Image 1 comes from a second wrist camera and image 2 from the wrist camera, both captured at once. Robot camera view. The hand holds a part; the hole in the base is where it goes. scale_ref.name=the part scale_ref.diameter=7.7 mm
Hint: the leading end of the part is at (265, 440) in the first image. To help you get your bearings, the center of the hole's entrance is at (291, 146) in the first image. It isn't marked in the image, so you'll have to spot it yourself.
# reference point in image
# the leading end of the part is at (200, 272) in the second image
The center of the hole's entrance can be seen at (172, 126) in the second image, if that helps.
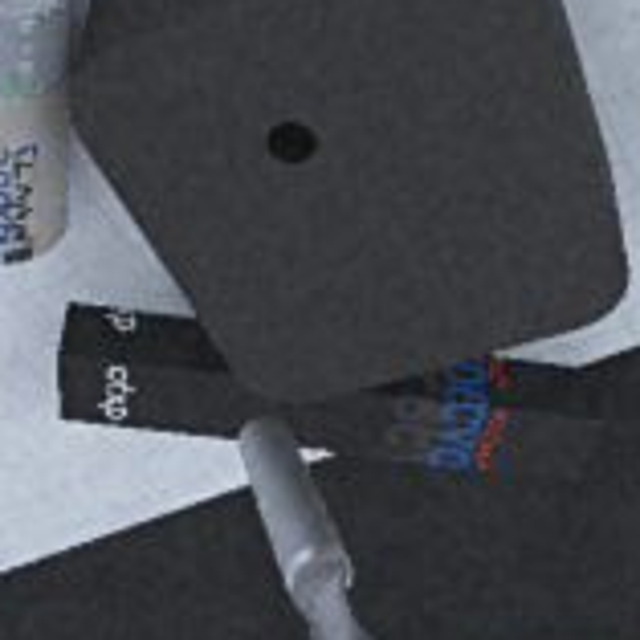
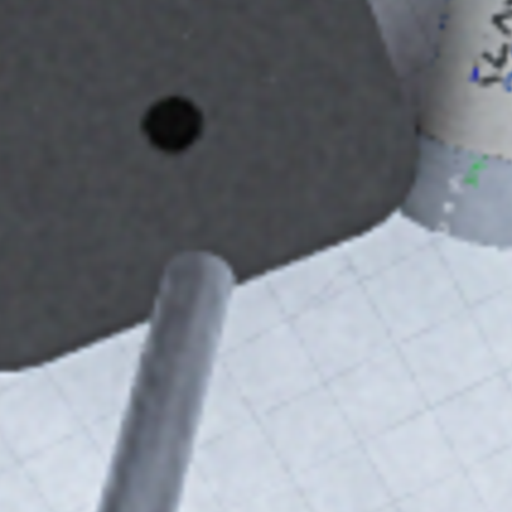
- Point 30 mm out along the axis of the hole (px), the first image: (284, 266)
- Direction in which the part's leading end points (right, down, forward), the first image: [-0.20, -0.47, 0.86]
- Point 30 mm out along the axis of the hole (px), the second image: (179, 182)
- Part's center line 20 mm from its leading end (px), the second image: (164, 406)
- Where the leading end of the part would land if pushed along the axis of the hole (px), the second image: (181, 125)
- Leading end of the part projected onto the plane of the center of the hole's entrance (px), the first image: (283, 146)
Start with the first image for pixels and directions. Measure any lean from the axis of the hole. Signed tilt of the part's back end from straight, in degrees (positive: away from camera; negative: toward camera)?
-25°
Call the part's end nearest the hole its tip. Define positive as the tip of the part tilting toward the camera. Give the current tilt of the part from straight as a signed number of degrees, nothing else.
-25
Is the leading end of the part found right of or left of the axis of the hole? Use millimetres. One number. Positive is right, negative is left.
-1
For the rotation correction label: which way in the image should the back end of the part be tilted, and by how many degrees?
Left, 11°
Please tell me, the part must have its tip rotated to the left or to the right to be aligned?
To the right.
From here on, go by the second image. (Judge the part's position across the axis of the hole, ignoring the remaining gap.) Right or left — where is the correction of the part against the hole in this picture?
Left
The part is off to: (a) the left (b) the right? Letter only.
b
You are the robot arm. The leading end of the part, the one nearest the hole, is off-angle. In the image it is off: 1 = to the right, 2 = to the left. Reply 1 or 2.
1
